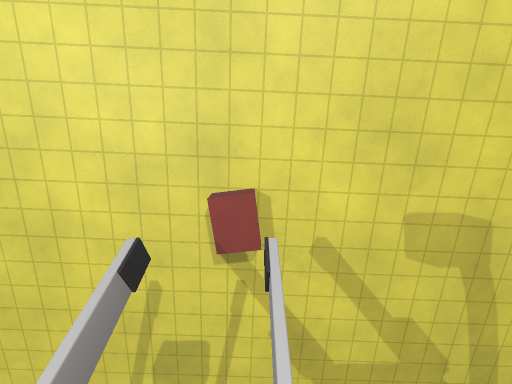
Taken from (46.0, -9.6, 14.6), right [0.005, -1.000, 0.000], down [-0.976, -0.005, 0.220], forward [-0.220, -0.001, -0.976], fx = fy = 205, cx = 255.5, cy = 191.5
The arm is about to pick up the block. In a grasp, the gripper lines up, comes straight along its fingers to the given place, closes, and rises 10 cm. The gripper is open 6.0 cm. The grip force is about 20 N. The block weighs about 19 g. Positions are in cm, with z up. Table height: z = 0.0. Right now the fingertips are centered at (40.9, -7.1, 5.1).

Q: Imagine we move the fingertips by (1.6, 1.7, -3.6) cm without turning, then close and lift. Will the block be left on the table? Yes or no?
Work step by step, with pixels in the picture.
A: Open fingertips: (146, 199) and (237, 199)
Their height above the table: 1.5 cm
Way in: a finger hits the block at (237, 213).
Answer: Yes

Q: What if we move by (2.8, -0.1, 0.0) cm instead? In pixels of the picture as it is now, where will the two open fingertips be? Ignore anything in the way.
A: (140, 194) and (266, 194)

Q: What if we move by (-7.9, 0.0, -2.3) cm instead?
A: (175, 336) and (260, 335)
